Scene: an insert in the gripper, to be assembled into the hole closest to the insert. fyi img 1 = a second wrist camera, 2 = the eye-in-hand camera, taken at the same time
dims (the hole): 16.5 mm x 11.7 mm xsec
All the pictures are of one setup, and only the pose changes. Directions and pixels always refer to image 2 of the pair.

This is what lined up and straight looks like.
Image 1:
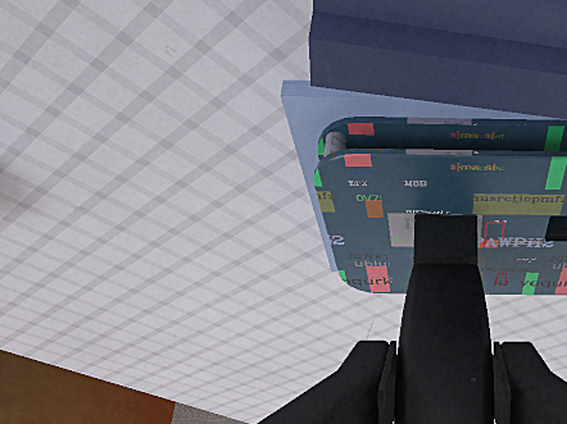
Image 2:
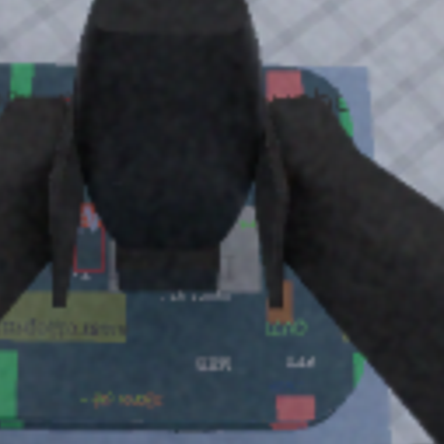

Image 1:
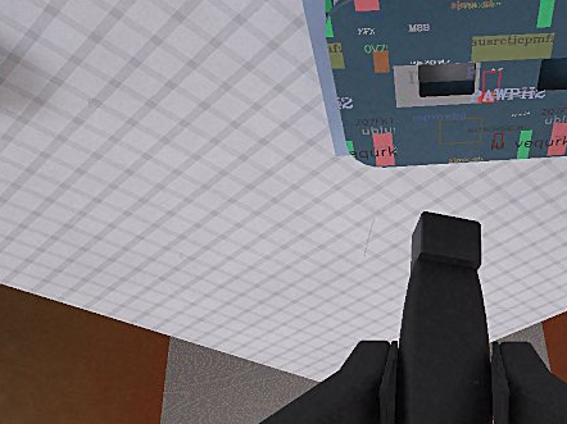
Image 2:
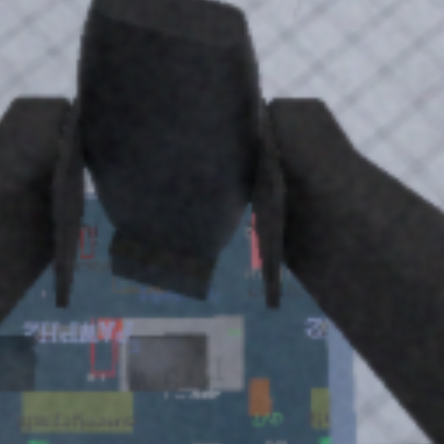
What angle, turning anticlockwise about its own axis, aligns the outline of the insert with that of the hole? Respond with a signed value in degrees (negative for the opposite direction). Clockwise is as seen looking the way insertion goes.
+16
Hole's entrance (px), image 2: (167, 362)

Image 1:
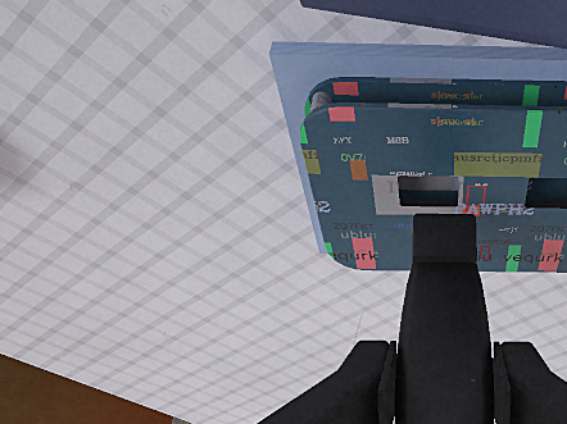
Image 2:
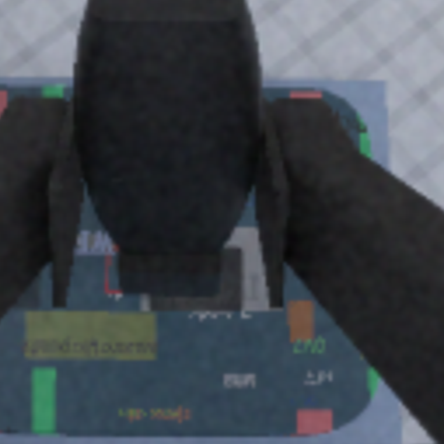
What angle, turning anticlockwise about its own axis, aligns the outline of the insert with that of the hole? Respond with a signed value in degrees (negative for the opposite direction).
0
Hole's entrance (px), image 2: (195, 278)
